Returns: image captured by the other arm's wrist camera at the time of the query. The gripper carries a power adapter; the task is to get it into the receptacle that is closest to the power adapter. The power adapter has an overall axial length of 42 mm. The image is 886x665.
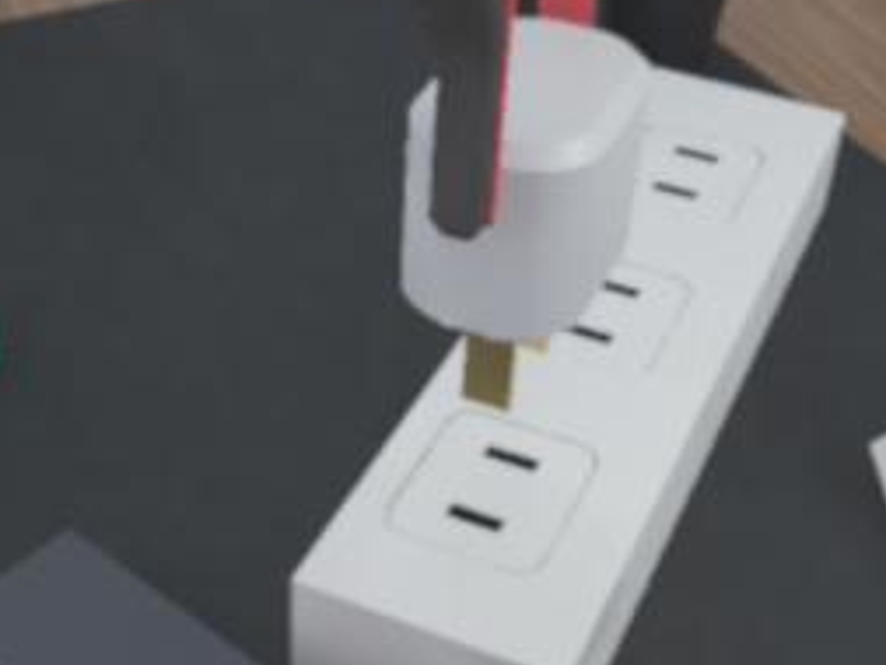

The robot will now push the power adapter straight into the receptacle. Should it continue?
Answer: Yes. It's lined up and straight, so slide it straight in.
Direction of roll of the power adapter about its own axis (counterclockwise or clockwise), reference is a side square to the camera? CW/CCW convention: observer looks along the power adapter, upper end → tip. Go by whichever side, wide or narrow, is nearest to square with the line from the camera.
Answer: clockwise
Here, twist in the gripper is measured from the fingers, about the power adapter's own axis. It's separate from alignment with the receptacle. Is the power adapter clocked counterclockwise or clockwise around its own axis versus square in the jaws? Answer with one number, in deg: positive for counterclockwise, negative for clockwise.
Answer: -3
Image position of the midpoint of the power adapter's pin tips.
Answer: [505, 374]
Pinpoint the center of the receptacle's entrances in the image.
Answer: [493, 487]
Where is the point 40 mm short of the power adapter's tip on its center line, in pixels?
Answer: [534, 91]
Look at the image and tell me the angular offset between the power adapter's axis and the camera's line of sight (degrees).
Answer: 51°
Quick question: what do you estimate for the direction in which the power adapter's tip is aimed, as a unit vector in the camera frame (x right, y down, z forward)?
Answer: [-0.03, 0.79, 0.61]
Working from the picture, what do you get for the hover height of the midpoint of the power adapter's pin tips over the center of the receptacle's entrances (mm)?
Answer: 19.1 mm
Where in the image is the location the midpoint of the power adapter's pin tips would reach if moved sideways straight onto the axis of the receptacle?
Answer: [505, 374]
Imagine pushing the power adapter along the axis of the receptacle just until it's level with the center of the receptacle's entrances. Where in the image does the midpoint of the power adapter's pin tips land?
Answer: [493, 487]
